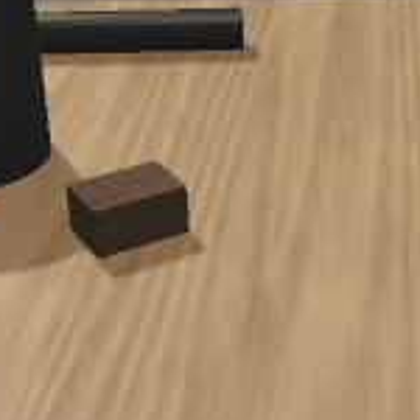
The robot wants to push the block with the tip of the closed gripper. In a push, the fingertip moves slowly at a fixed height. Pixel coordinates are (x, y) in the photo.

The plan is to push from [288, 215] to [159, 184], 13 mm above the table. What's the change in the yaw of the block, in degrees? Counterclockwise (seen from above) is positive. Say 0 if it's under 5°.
22
